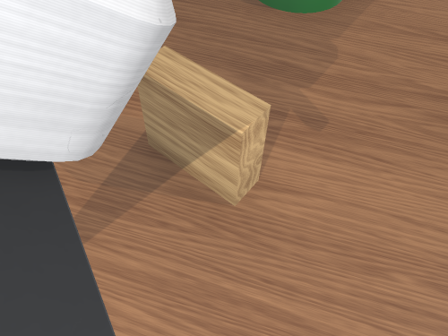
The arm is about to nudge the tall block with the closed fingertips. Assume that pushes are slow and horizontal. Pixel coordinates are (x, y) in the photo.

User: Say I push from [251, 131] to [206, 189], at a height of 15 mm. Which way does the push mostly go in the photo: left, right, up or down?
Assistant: down

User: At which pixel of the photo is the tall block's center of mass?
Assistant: [200, 127]

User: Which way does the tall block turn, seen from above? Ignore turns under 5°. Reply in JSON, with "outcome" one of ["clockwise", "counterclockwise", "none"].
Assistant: {"outcome": "clockwise"}
